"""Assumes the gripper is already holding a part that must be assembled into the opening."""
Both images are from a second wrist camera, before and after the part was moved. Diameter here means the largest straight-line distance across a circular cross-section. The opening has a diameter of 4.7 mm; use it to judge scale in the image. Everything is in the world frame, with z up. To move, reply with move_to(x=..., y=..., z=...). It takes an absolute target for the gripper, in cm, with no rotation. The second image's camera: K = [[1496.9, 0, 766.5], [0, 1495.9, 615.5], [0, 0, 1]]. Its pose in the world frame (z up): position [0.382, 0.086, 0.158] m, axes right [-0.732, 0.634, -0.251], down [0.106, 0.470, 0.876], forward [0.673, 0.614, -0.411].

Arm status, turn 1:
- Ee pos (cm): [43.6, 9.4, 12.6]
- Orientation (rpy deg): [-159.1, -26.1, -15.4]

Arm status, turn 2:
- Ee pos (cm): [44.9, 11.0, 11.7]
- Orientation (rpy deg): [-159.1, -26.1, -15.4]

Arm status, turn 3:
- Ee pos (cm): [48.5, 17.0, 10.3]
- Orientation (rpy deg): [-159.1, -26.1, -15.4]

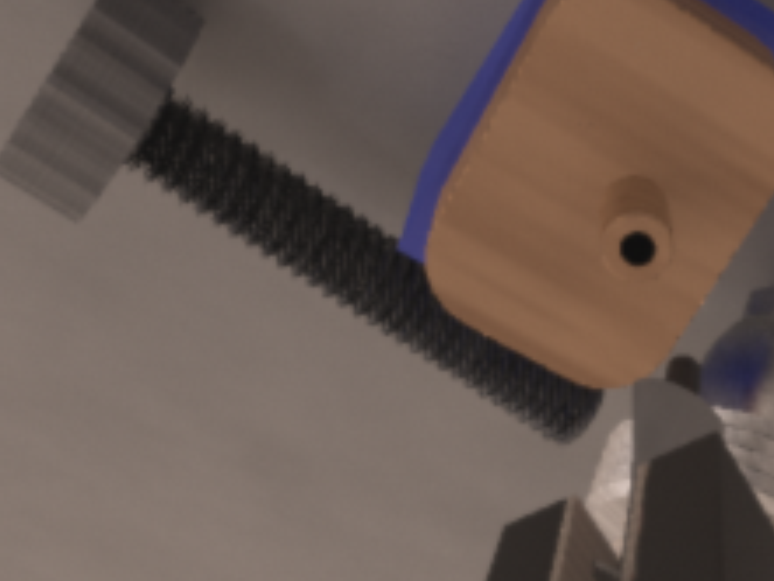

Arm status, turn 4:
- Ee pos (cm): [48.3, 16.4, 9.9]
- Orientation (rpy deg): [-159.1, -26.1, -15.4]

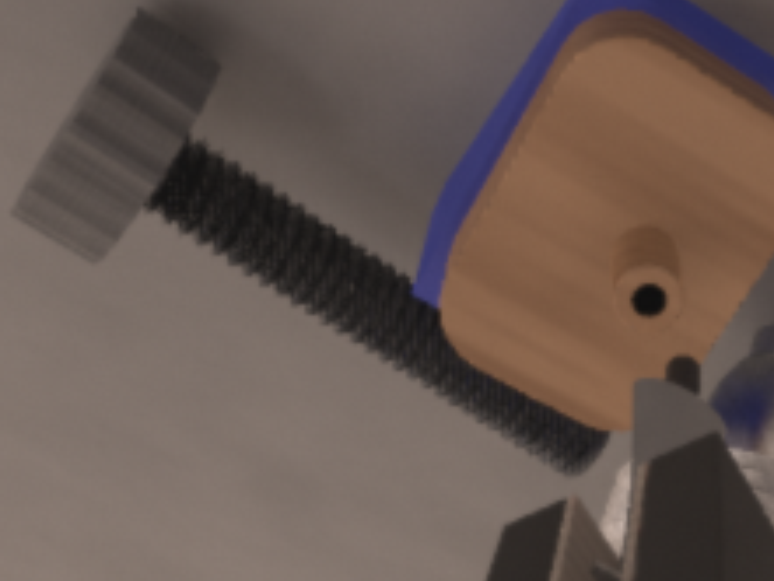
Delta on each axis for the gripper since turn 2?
[3.4, 5.4, -1.8]

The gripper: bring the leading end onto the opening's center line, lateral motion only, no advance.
move_to(x=48.6, y=16.3, z=10.1)
